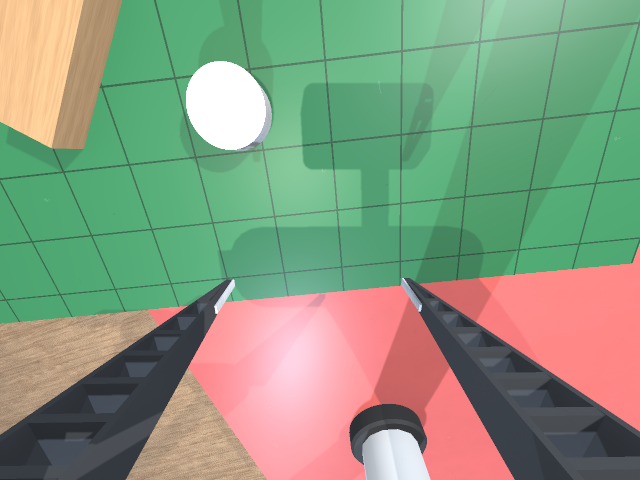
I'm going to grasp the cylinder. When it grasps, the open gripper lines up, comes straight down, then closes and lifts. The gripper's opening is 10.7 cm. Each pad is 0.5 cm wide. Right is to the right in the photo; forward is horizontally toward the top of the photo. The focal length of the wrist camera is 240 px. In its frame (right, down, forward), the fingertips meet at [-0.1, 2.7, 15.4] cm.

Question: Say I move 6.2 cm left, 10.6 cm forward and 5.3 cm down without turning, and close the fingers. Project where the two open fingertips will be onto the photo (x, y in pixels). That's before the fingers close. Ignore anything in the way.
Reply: [152, 111] and [305, 111]

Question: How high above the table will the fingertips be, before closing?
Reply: 1.5 cm

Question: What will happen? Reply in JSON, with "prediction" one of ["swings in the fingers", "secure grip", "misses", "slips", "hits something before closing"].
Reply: {"prediction": "secure grip"}
